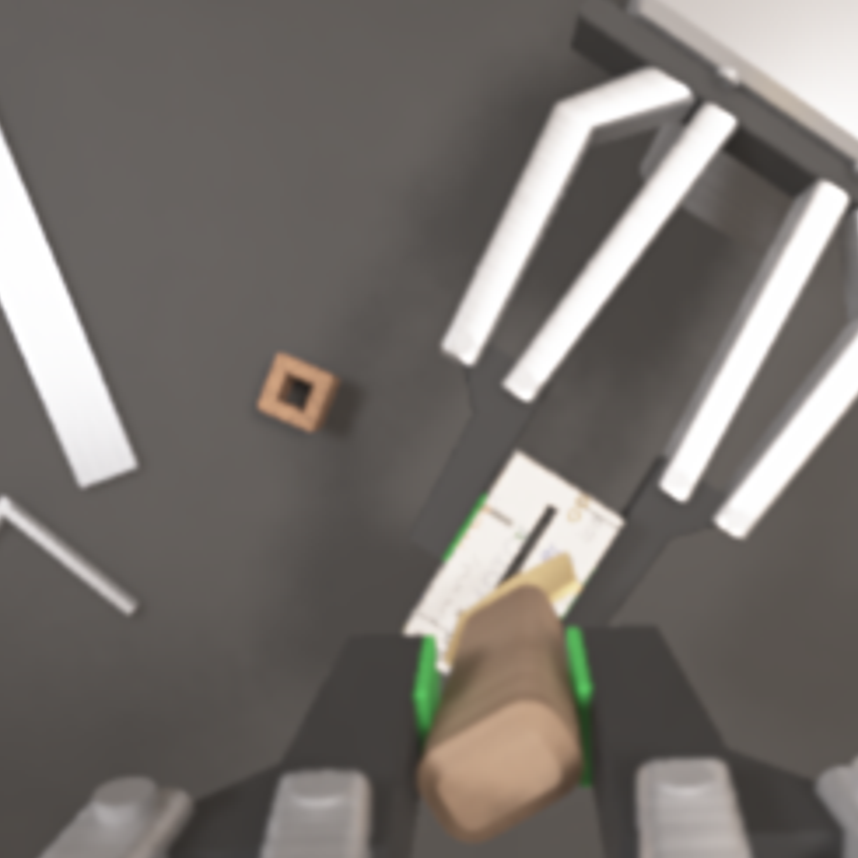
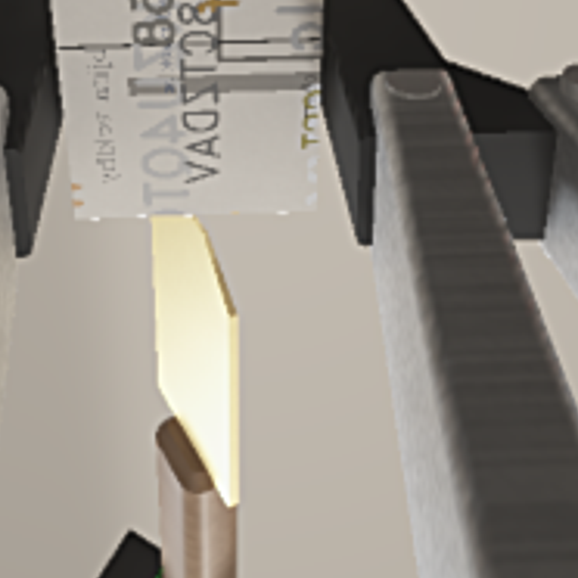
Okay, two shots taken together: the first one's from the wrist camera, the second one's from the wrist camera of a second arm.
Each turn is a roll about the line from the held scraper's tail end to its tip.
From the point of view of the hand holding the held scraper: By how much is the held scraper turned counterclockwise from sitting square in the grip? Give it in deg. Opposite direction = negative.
29
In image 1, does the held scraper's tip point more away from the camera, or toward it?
Away
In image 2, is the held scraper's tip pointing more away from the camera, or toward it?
Toward
